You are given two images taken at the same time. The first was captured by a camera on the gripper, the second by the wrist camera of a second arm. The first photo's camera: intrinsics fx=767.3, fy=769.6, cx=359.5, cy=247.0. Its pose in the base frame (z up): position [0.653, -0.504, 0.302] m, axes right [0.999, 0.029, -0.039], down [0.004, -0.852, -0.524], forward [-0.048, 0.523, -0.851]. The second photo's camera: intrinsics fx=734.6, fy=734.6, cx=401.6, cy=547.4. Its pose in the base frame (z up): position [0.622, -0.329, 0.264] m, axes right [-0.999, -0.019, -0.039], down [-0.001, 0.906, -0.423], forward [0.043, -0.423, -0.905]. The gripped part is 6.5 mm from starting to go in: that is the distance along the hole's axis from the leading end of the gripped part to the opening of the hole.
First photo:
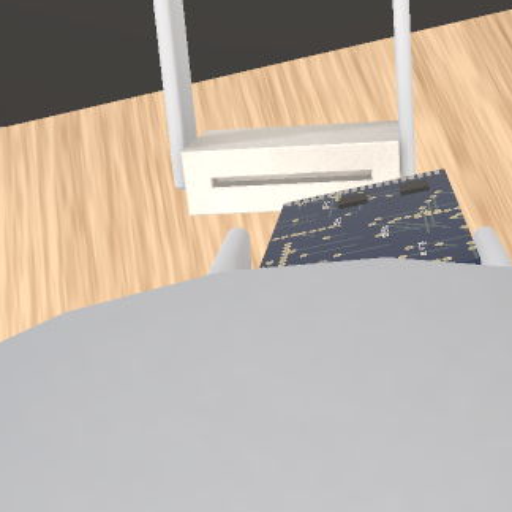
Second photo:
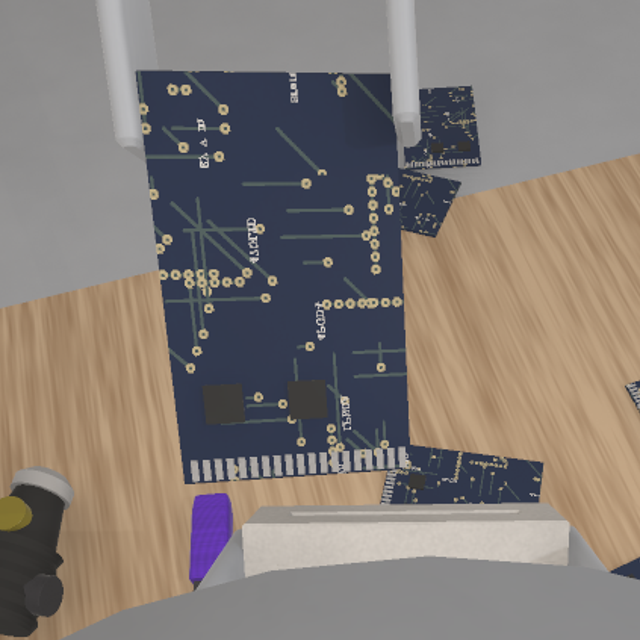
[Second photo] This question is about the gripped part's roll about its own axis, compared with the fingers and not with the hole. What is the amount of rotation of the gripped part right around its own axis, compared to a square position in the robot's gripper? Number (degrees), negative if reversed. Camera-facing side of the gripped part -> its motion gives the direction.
12.6
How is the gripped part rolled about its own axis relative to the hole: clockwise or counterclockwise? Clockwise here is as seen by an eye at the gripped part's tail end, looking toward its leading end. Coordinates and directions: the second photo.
counterclockwise
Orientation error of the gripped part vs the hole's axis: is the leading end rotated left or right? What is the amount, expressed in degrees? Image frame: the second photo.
right, 2.0°
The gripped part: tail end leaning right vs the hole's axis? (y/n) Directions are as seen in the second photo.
no
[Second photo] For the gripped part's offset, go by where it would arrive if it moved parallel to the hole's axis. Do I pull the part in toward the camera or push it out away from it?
Pull it in toward the camera, 2.7 mm.
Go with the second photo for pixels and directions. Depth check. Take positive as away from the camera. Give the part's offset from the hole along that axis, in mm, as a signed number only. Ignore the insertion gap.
+2.7
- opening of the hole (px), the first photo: (291, 179)
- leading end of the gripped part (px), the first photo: (364, 188)
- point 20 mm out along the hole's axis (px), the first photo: (279, 201)
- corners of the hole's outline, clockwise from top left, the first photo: (211, 178), (371, 171), (371, 180), (212, 187)
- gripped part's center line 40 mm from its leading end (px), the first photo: (363, 241)
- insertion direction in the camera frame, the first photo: [0.05, -0.33, 0.94]
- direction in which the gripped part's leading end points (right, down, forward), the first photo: [0.01, -0.33, 0.95]
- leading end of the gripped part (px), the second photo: (300, 476)
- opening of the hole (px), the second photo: (405, 512)
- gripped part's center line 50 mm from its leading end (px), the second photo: (275, 165)
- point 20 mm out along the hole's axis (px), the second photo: (404, 397)
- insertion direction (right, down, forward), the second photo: [0.01, 0.97, 0.24]
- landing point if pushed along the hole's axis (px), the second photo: (301, 512)
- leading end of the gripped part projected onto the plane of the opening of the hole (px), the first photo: (365, 182)
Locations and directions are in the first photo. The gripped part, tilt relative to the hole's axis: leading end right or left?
left
